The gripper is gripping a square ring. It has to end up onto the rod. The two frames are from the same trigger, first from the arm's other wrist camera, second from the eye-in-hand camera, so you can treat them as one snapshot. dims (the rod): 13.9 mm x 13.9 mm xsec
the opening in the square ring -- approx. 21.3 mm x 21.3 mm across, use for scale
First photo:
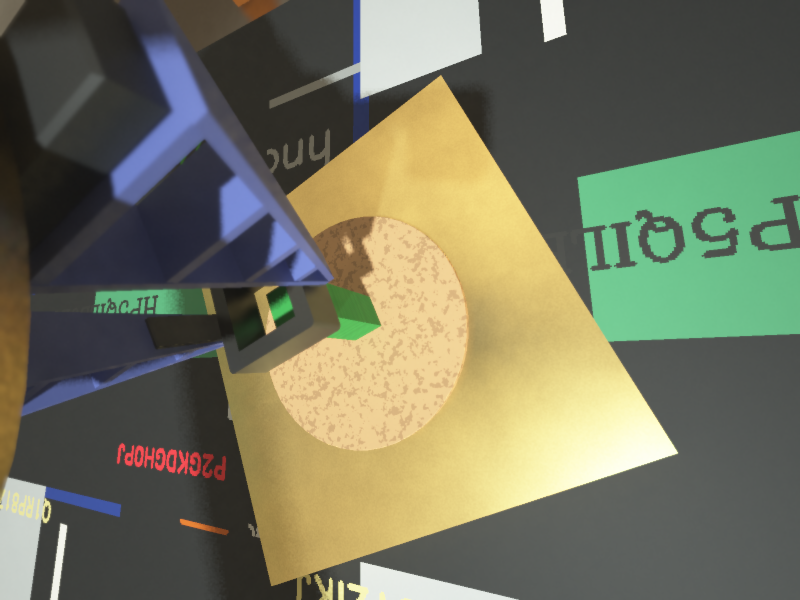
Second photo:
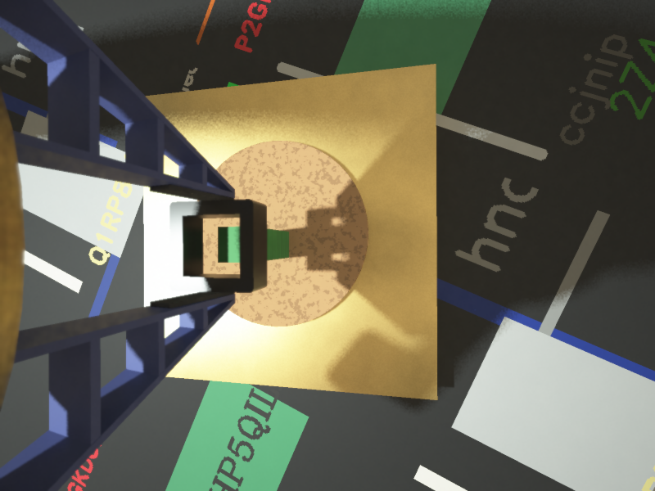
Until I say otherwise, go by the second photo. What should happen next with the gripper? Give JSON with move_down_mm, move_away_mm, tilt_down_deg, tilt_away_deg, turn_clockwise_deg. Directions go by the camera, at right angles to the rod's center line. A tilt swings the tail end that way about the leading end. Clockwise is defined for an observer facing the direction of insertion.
{"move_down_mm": -0.6, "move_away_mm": -1.7, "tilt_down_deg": 0, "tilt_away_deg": 0, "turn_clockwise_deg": 0}
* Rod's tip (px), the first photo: (287, 303)
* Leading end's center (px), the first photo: (287, 306)
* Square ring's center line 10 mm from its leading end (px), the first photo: (262, 301)
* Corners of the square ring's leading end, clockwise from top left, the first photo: (240, 287), (309, 238), (342, 328), (264, 374)
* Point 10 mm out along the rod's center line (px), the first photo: (262, 298)
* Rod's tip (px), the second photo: (234, 244)
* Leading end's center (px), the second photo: (228, 246)
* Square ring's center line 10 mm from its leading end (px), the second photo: (213, 246)
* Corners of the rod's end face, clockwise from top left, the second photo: (217, 226), (251, 226), (251, 262), (217, 262)
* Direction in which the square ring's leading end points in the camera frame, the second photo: [0.18, 0.00, 0.98]
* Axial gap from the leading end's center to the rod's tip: 0.0013 m
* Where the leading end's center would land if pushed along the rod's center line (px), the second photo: (230, 246)
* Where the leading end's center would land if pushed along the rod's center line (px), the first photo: (289, 306)
